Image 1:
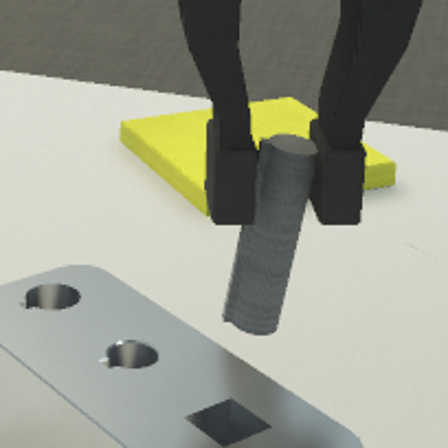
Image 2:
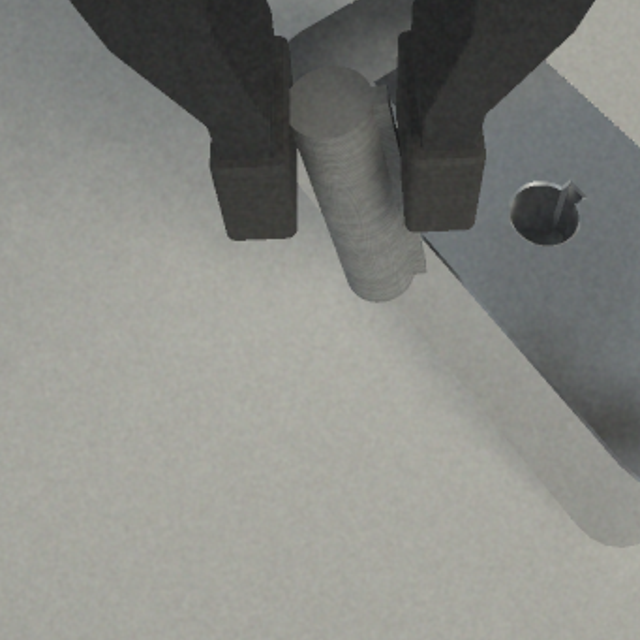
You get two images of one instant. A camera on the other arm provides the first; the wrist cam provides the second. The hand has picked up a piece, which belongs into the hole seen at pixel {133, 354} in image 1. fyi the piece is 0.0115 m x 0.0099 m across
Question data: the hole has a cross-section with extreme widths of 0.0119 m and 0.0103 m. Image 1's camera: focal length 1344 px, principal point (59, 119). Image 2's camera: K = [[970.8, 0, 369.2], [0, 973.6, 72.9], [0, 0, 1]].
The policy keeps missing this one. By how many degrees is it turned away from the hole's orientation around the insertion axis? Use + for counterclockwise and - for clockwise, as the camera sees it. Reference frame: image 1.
-34°
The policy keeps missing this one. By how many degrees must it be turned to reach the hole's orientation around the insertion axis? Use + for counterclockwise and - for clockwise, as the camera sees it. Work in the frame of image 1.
34°
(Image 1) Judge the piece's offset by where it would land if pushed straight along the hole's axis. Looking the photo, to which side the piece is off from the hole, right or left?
Right
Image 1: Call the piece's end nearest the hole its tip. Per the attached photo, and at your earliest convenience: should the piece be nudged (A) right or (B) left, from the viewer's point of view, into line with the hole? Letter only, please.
B
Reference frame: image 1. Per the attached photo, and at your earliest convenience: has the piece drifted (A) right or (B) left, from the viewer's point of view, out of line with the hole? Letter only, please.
A
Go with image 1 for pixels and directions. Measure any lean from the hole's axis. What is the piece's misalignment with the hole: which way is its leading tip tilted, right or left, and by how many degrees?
Left, 8 degrees
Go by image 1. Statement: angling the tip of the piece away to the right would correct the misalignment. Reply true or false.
true
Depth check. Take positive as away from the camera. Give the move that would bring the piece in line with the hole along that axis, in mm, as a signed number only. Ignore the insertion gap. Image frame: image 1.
-11
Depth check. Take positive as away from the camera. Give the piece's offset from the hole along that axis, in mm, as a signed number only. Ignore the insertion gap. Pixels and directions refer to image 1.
+11
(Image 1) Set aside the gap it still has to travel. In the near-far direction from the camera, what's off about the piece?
It's too far from the camera.
